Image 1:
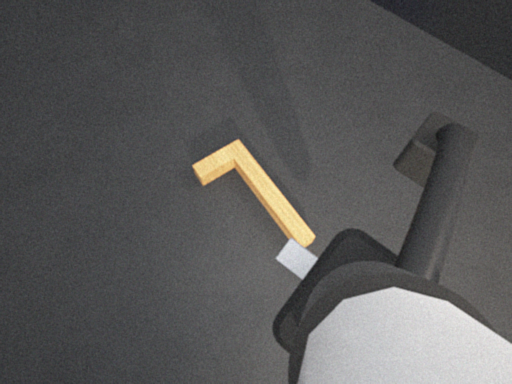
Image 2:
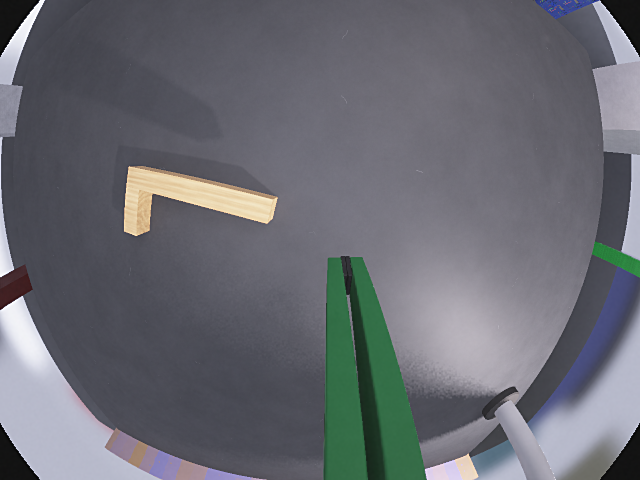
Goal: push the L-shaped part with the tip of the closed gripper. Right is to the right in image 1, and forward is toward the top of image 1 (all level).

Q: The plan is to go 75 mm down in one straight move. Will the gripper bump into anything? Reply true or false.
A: true
